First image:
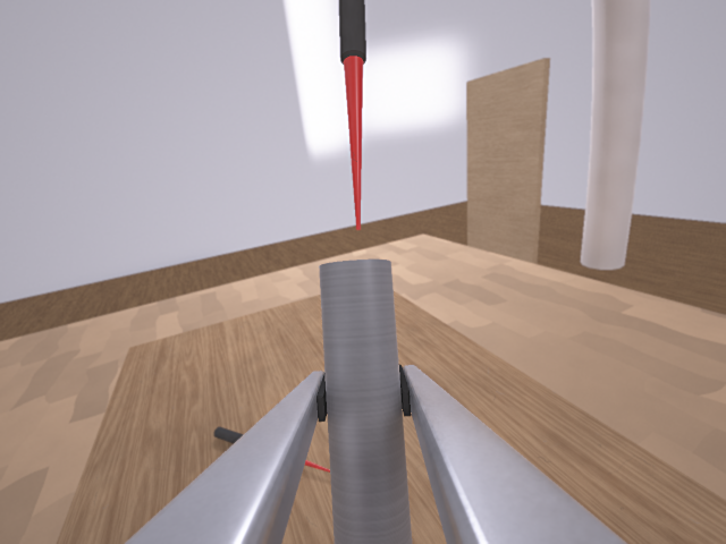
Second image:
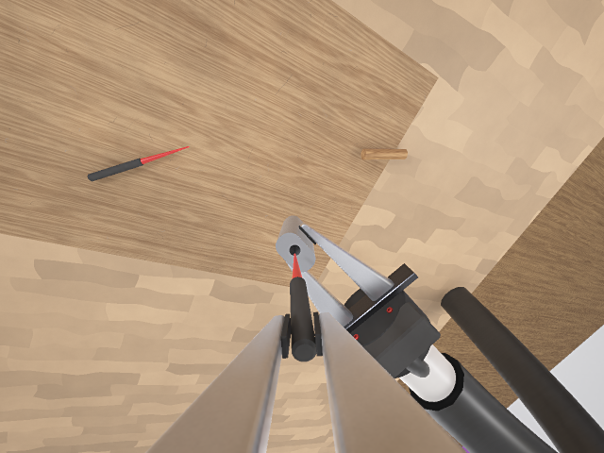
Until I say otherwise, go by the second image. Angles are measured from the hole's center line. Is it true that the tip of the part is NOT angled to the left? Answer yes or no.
no
